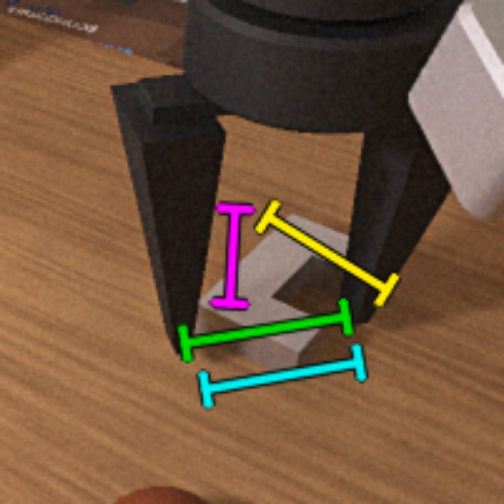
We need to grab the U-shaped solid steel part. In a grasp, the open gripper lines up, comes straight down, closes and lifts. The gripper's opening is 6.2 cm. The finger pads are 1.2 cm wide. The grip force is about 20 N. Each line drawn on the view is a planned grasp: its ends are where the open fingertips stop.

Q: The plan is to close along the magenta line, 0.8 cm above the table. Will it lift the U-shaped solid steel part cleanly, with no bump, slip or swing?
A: No
